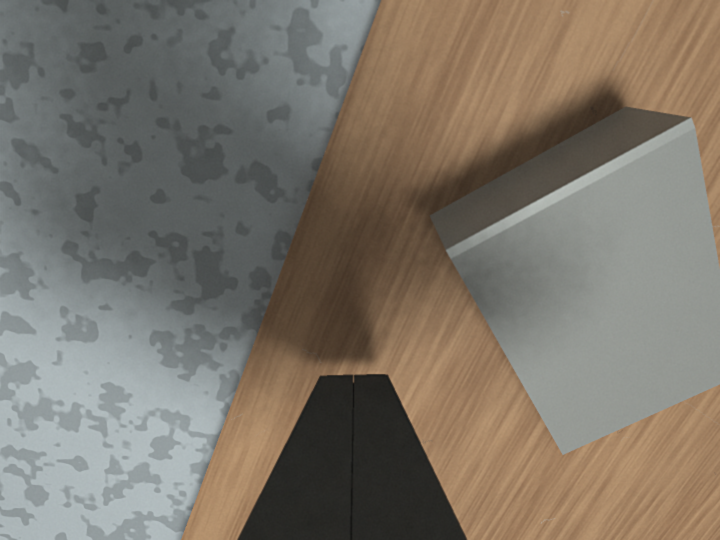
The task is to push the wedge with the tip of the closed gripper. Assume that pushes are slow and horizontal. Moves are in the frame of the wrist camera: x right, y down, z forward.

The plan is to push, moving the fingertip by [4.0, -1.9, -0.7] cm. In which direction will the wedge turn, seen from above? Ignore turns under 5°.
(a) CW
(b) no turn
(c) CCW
b
